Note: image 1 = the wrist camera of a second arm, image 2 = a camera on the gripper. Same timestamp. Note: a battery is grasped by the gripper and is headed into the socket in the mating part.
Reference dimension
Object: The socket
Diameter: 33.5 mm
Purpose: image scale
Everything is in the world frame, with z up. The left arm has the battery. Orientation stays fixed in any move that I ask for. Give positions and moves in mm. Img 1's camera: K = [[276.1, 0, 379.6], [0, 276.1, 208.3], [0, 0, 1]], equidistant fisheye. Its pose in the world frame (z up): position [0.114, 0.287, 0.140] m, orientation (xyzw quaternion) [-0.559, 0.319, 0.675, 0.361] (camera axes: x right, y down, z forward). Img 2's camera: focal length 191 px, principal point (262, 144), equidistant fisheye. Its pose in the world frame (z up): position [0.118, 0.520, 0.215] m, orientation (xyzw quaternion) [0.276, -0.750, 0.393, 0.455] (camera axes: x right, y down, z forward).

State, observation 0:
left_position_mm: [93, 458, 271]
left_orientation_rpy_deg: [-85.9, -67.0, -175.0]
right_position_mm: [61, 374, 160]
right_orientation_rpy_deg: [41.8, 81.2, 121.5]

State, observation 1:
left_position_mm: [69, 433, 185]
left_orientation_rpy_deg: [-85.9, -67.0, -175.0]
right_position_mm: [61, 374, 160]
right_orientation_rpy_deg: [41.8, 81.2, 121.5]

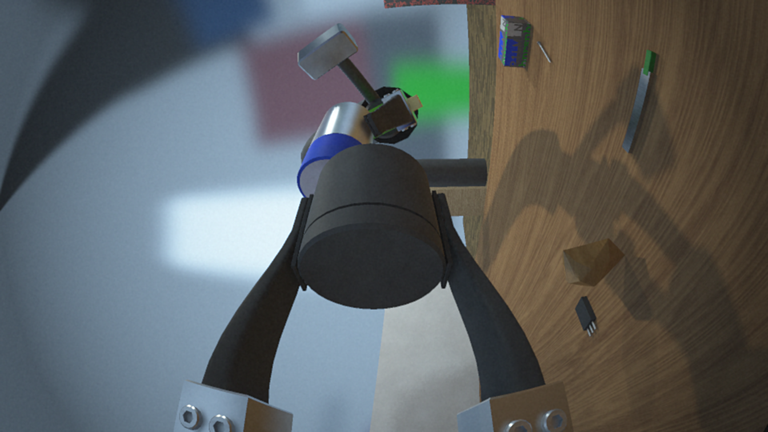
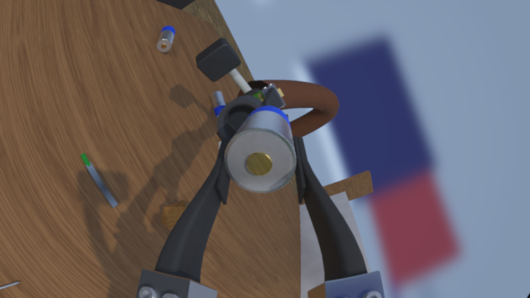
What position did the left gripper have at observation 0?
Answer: [93, 458, 271]

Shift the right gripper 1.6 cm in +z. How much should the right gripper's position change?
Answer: [0, 0, 16]

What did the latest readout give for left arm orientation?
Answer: [-85.9, -67.0, -175.0]
